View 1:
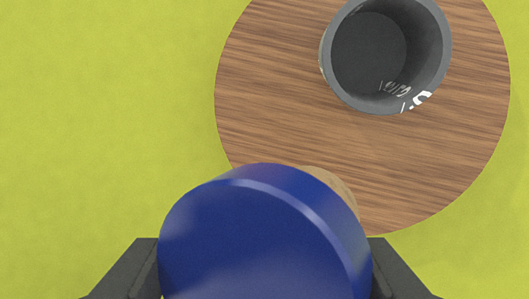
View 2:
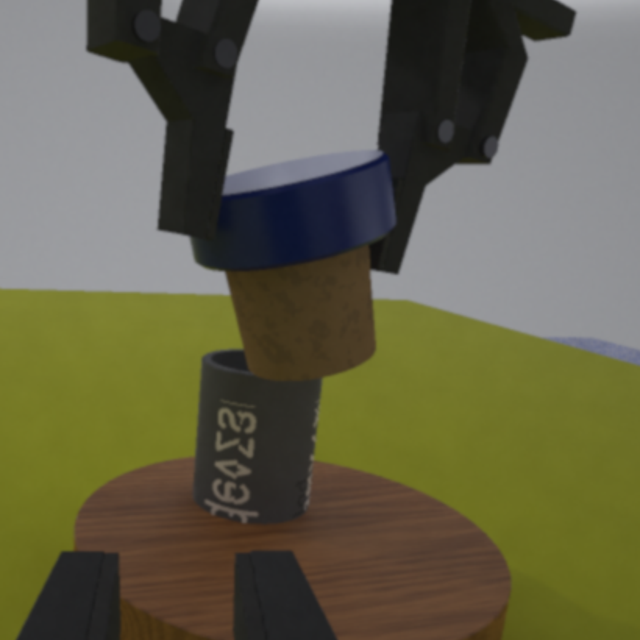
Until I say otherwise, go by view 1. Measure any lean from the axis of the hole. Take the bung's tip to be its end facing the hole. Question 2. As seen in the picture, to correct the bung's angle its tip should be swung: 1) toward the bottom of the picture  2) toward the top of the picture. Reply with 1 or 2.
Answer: 2
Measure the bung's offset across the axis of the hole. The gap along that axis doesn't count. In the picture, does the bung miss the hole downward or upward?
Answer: It misses downward in the picture.
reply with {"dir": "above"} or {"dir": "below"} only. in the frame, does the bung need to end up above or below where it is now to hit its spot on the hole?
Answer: {"dir": "above"}
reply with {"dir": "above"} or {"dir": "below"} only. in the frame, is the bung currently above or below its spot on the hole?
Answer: {"dir": "below"}
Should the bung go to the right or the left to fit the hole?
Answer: It should go to the right.
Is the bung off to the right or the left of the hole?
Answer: It's off to the left.
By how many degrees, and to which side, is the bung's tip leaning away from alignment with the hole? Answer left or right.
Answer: 17 degrees, right
